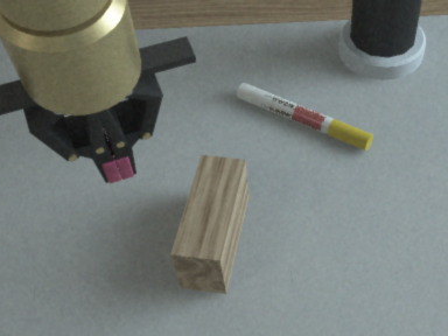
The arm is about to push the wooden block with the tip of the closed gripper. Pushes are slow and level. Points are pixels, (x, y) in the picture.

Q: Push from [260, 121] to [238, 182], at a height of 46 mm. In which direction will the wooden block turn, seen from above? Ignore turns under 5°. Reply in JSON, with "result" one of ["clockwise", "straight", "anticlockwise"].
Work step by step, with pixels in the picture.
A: In the picture, it goes mostly down.
The center of mass is at [213, 223]. Projected to the push's height, it's at [210, 207].
The push's line passes right of the center of mass.
Pushing down, right of the center of mass, turns it clockwise.
Answer: {"result": "clockwise"}
